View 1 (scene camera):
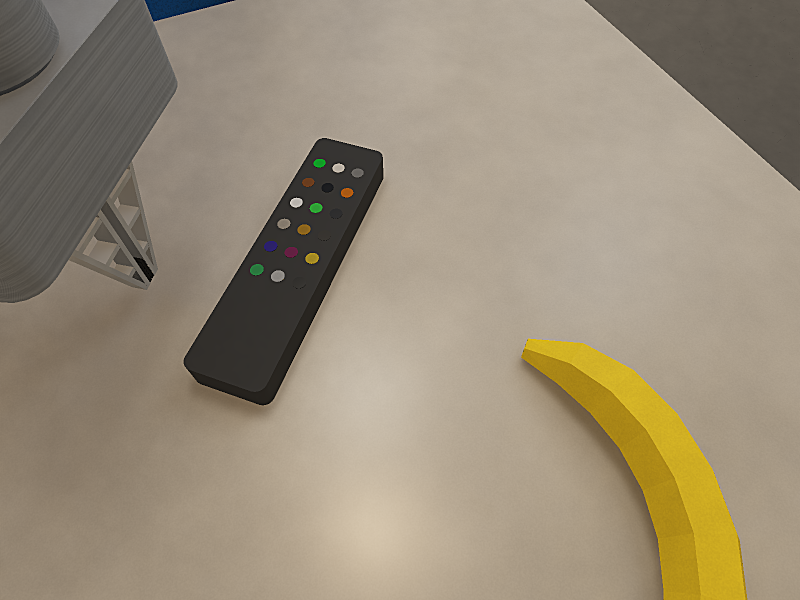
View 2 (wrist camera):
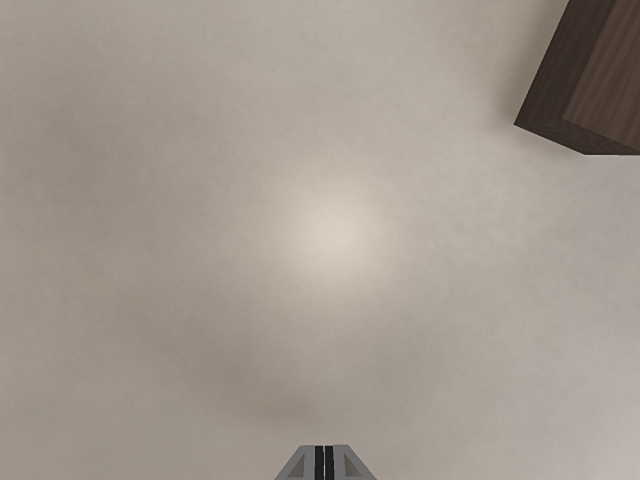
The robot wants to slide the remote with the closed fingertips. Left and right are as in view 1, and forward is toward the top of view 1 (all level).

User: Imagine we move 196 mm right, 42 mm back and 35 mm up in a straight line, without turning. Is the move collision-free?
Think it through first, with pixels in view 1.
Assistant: Path of the gripper's tip: (145, 278) to (545, 312)
Height above the table: 12 mm to 47 mm
Nothing is in the way.
Answer: Yes
